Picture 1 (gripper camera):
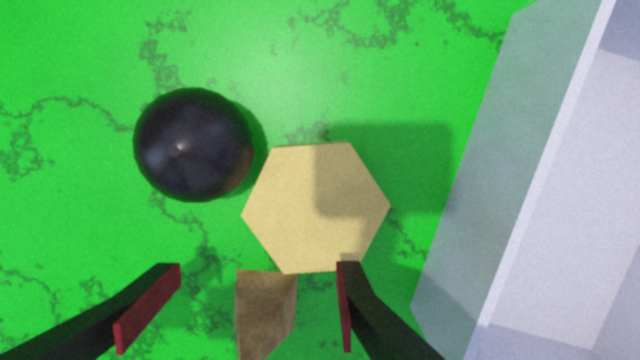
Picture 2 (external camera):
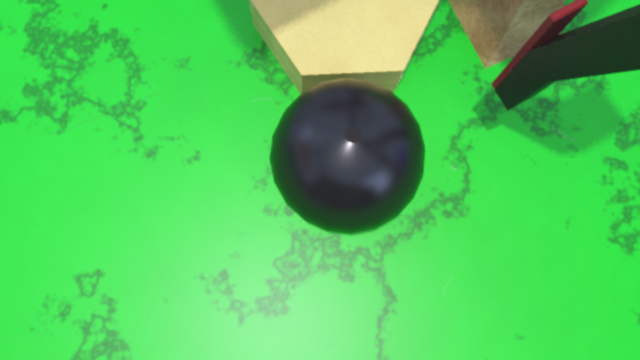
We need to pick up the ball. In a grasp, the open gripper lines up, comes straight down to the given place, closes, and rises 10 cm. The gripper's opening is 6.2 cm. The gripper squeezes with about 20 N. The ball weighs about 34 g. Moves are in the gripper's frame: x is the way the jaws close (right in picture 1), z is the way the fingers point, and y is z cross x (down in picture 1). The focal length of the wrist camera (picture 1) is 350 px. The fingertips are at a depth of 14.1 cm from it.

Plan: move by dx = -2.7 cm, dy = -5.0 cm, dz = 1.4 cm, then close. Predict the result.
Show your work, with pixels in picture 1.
Open fingertips: (121, 147) and (270, 146)
Their height above the table: 2.5 cm
Way in: clear.
The fingers overlap it by 2.3 cm from their tips.
Width at the pads: 4.7 cm
Once gripped, the pads press on it about 10° from head-on.
Weight: about 34 g
Center of mass: (196, 146), 0.0 cm horizontally from the middle of where it's gripped
The pads can hold that.
Answer: It's held firmly, and lifts cleanly.
